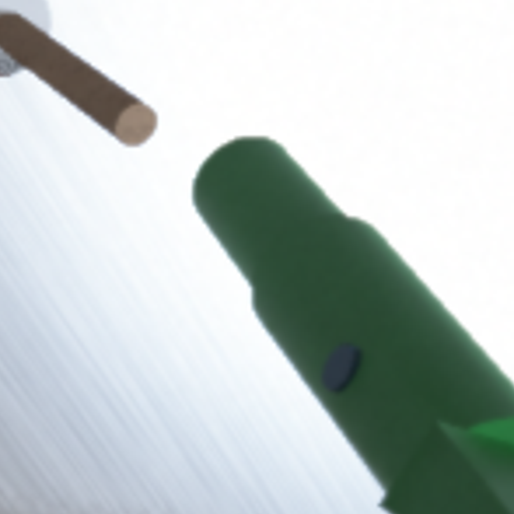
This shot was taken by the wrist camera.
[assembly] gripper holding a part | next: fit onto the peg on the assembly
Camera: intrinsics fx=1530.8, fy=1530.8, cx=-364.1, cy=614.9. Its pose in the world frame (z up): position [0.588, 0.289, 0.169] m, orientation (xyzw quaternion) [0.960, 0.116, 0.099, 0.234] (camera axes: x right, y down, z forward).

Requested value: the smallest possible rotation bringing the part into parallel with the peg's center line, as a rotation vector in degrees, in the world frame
[-6, 5, 0]
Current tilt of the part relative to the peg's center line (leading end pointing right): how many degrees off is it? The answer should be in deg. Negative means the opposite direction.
7
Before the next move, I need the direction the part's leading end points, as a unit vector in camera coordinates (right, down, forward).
[0.01, -0.61, 0.80]
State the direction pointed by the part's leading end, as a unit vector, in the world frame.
[0.09, 0.19, -0.98]
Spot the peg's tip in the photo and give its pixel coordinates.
x=137, y=125
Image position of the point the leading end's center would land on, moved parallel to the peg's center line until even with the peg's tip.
x=146, y=114
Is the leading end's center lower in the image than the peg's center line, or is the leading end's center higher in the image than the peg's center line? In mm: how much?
Higher, 1 mm
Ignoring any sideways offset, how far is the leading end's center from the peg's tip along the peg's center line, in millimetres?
25 mm
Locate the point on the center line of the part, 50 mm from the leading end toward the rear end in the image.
x=448, y=437
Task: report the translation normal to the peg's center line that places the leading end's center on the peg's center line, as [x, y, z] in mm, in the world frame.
[-0.5, -1.4, -0.1]
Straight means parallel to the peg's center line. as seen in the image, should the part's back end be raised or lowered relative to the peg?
it should be raised.
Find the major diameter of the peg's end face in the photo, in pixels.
48 px
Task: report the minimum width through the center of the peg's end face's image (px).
38 px
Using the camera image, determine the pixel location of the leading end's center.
x=241, y=182
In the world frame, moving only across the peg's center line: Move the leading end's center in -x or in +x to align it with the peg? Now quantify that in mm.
0 mm
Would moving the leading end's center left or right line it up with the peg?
Left
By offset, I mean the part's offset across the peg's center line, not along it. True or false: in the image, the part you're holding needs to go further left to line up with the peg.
True
